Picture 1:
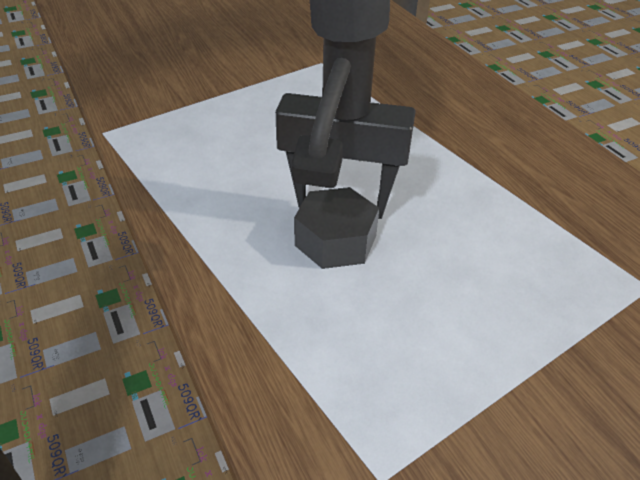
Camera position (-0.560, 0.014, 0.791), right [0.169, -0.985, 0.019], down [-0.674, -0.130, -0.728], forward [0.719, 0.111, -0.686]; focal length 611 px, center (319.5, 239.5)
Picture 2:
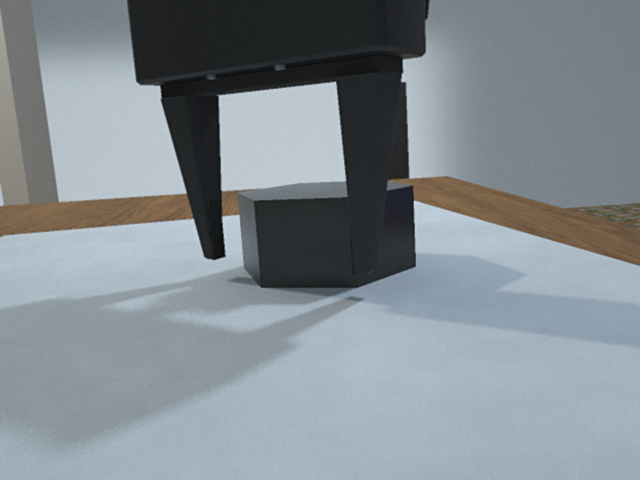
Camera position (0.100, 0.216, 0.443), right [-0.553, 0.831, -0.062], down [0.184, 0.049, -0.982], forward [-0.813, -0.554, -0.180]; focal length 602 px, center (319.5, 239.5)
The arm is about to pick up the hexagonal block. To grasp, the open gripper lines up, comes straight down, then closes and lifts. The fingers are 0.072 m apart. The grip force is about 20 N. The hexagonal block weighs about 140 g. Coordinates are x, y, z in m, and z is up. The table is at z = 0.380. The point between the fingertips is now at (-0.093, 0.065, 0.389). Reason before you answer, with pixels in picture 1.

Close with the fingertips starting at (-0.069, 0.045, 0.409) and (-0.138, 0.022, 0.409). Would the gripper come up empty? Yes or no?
Open fingertips: (364, 184) and (380, 232)
Their height above the table: 0.029 m
Way in: clear.
The fingers overlap it by 0.008 m from their tips.
They meet a corner or a slope.
That's too steep for friction to hold.
Answer: Yes
